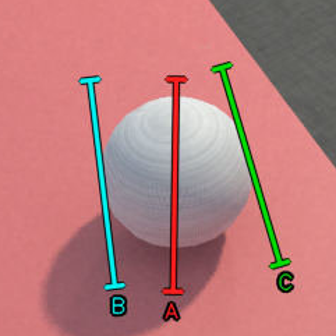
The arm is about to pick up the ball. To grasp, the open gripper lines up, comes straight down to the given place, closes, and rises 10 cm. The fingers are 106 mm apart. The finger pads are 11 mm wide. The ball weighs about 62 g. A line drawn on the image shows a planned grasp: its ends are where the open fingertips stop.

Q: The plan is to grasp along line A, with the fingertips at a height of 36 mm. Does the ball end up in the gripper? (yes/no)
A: yes
